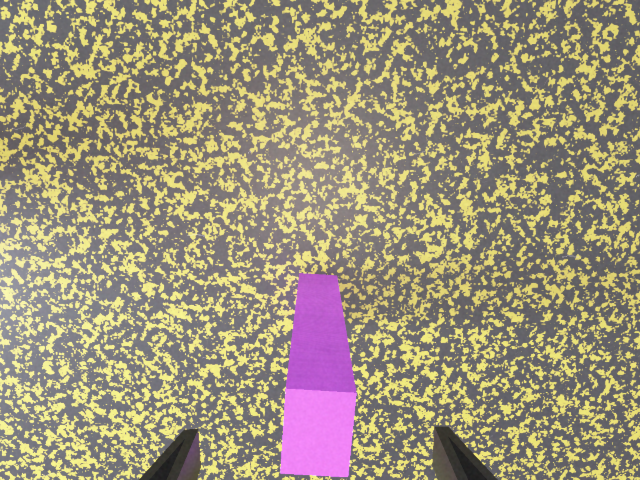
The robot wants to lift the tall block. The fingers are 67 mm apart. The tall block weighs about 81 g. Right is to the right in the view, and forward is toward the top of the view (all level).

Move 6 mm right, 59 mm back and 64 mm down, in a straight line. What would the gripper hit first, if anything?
Nothing

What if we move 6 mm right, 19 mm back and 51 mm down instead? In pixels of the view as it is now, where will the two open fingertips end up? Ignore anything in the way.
(248, 403) and (412, 402)

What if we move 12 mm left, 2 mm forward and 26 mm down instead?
(182, 393) and (377, 391)

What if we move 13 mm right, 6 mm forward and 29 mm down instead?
(258, 375) and (449, 373)

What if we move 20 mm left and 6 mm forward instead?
(127, 430) and (364, 427)

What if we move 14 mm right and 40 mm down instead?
(265, 375) and (443, 373)

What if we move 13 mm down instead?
(210, 420) and (422, 417)
